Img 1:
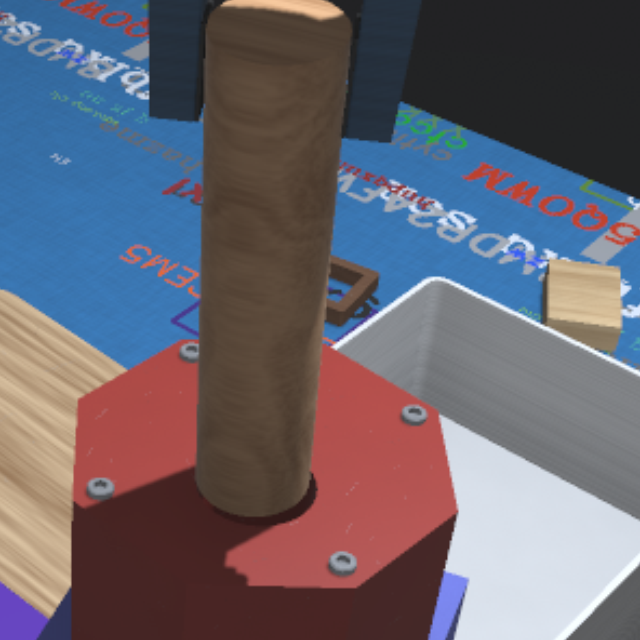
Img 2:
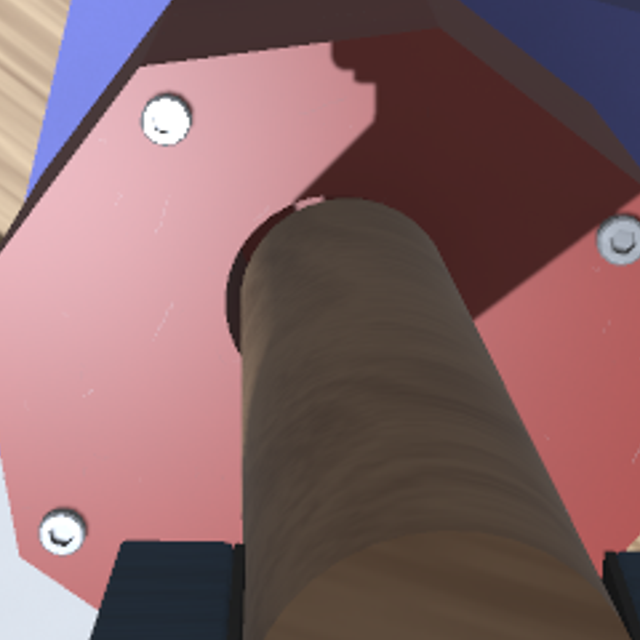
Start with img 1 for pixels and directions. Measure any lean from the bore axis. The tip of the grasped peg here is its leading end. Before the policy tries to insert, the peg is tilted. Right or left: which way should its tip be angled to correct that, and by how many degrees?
Left, 2 degrees
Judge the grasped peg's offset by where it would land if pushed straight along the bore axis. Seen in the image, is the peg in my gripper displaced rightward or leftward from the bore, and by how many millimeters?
Leftward, 1.3 mm
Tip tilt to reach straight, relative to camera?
3° toward the camera.
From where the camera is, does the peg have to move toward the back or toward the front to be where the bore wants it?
back
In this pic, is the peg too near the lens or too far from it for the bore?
Too near
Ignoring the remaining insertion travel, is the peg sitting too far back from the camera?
No.
